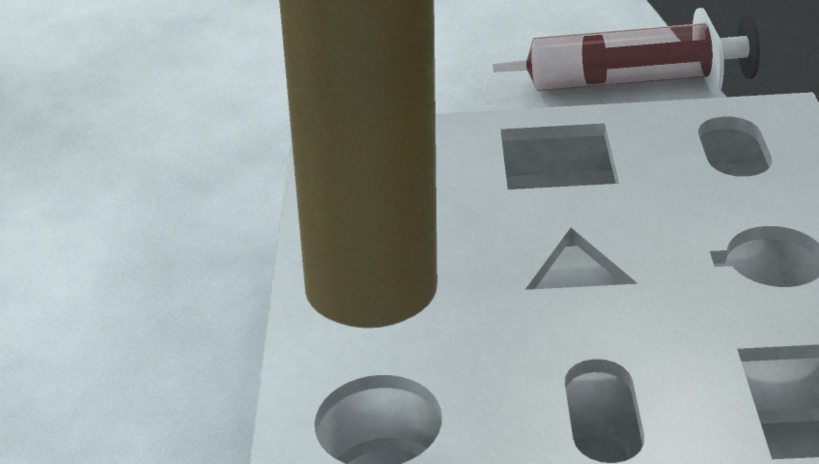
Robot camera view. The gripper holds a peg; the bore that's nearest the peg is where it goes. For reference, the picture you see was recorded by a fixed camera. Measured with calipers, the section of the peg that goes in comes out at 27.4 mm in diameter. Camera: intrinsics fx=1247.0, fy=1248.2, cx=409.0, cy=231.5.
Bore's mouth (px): (378, 419)
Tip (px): (371, 290)
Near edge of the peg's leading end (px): (375, 327)
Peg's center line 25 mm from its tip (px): (366, 189)
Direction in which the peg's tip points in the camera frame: [0.02, 0.81, 0.58]
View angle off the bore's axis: 44°
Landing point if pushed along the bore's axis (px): (384, 417)
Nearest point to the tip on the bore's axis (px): (364, 292)
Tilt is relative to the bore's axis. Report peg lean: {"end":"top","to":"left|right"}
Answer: {"end":"top","to":"right"}
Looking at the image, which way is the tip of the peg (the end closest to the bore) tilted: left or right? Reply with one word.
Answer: left
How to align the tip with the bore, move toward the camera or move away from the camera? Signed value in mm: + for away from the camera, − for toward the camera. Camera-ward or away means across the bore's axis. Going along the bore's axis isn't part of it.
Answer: -0.6
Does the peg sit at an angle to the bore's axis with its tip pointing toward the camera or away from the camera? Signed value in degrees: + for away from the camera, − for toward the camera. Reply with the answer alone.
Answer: -2
